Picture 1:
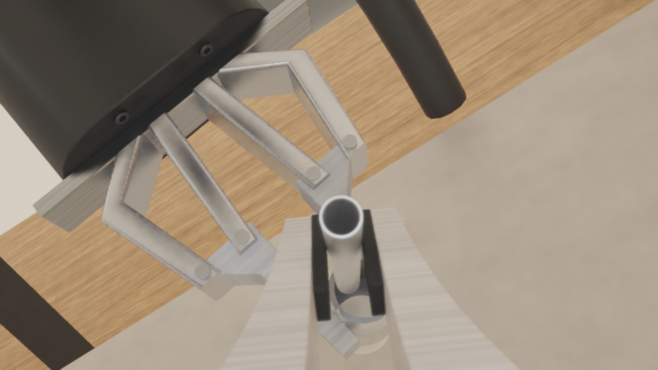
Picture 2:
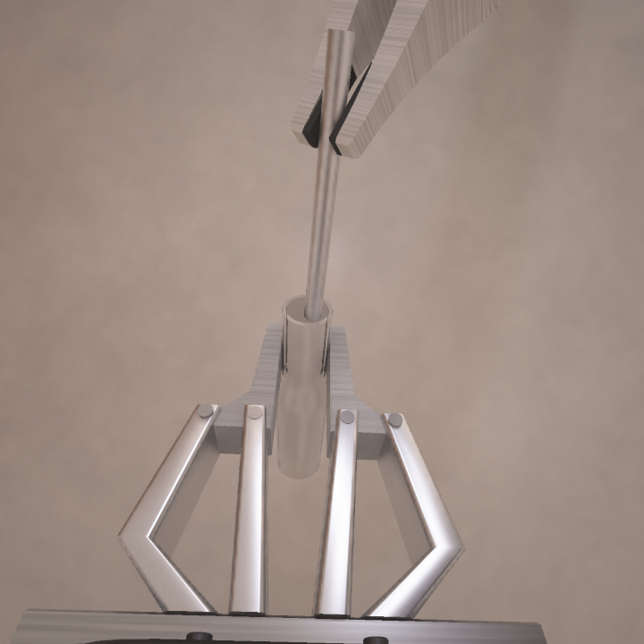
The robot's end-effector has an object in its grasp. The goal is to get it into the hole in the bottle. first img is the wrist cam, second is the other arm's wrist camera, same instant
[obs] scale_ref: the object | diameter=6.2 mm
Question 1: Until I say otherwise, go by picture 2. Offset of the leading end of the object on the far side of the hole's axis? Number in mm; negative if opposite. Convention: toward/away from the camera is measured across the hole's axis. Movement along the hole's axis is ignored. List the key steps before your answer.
Tip at (312, 315), hole at (307, 309)
Gap along the axis ≈ 0.3 mm
Pushed straight in, it lands at (312, 316)
Its miss has a component of 6.7 px to the near side
Scale that way ≈ 1.74 px/mm
Offset = 6.7 / 1.74 = 3.9 mm
=> -3.9
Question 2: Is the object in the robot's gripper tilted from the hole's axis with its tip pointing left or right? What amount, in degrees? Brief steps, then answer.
Tip at (312, 315)
50 mm back along its center line: (327, 168)
If it were straight, that would be at (322, 169)
The difference has a component of 4.8 px right
At about 3.72 px/mm, that's 4.8 / 3.72 = 1.3 mm
Its rear end leans asin(1.3 / 50) = 1° that way, so its tip points left
=> left, 1°
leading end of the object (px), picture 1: (347, 282)
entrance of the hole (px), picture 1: (363, 288)
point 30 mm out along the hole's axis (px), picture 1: (364, 267)
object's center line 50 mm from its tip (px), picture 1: (344, 250)
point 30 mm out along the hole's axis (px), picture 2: (312, 232)
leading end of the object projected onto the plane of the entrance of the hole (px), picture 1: (347, 282)
